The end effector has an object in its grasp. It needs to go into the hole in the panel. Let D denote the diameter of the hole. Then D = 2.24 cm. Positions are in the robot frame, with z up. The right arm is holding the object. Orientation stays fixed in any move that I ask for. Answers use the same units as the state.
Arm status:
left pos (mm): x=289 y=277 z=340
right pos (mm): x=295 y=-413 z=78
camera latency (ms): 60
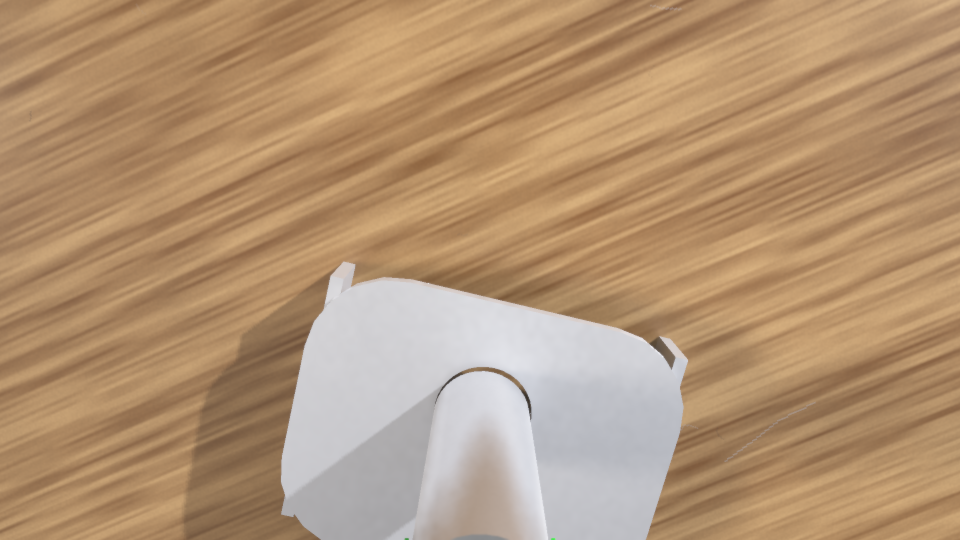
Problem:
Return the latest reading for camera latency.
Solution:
60 ms
